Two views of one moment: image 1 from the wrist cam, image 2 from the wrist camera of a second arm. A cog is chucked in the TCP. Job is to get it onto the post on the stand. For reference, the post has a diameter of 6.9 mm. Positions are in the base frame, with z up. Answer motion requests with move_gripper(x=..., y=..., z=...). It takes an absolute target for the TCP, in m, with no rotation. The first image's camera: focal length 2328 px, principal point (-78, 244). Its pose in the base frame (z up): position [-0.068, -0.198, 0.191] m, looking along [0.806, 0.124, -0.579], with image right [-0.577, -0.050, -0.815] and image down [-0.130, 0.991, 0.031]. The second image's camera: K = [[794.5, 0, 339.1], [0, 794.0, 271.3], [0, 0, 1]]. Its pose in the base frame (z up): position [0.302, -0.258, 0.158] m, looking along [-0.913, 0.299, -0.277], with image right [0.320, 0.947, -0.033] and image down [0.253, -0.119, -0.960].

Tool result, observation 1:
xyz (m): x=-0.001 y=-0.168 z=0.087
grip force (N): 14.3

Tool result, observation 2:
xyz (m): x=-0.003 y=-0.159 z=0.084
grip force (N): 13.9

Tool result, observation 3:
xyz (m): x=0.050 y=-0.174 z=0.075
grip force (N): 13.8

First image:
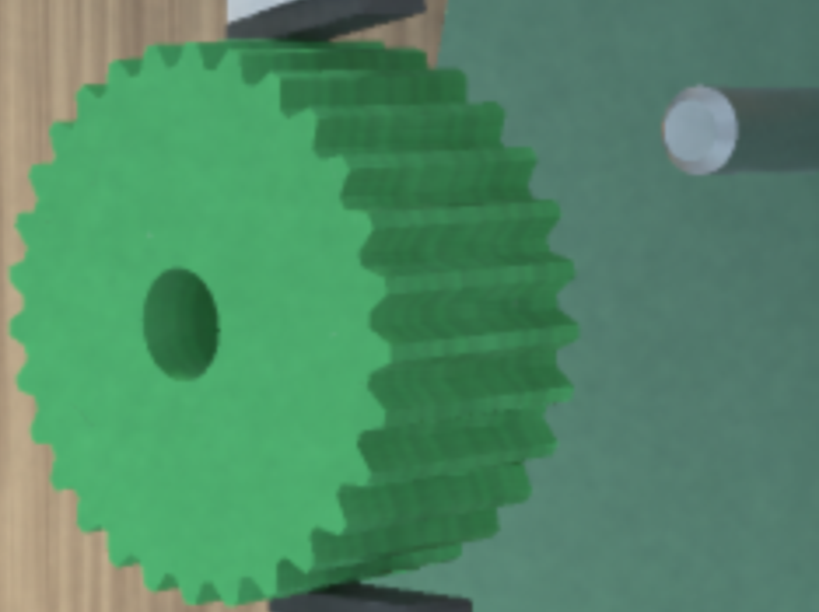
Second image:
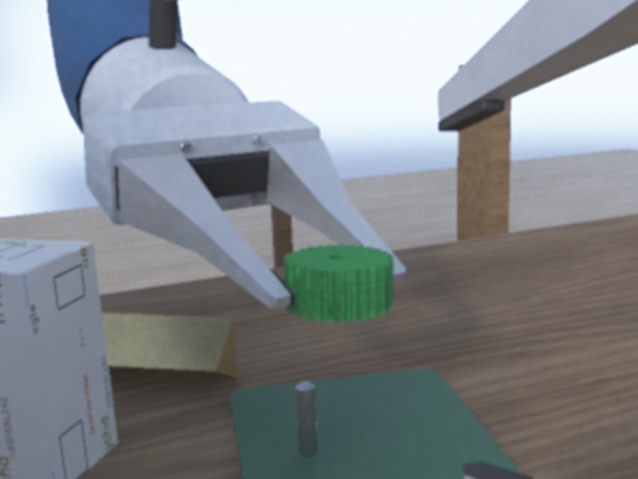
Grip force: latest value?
13.8 N

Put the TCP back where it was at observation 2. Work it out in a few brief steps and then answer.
Now at x=0.050 y=-0.174 z=0.075
Move by x=-0.053 y=0.015 z=0.009
x: 0.050 - 0.053 = -0.003
y: -0.174 + 0.015 = -0.159
z: 0.075 + 0.009 = 0.084
Answer: move_gripper(x=-0.003, y=-0.159, z=0.084)

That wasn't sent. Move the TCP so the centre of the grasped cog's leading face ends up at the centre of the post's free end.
move_gripper(x=0.046, y=-0.187, z=0.045)

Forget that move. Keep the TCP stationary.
move_gripper(x=0.050, y=-0.174, z=0.075)
